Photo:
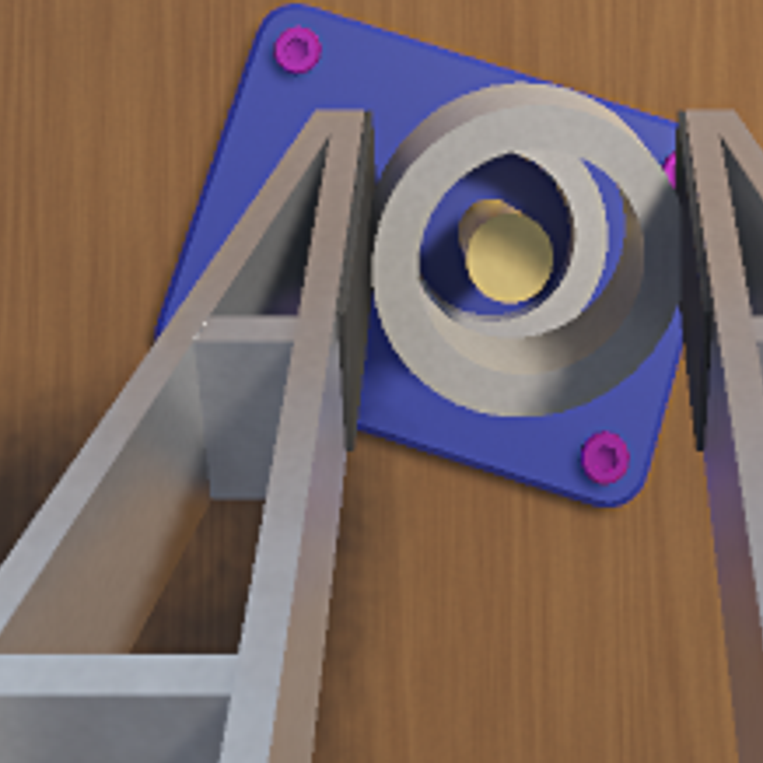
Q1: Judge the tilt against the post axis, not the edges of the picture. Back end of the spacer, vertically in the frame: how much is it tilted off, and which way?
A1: 16.5°, down

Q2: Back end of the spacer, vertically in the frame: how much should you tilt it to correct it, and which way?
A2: 16.5°, up

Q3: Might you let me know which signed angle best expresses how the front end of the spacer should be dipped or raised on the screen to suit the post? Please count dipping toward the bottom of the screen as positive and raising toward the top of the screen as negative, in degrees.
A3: +16.5°

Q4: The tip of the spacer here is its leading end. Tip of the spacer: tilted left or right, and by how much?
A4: Left by 6.3°

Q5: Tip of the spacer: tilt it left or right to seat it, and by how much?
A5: Right by 6.3°

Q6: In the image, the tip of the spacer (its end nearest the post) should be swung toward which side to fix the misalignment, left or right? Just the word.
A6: right

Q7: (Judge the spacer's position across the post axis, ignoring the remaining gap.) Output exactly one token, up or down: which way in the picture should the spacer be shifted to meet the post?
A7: down

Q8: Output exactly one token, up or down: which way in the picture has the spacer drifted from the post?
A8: up
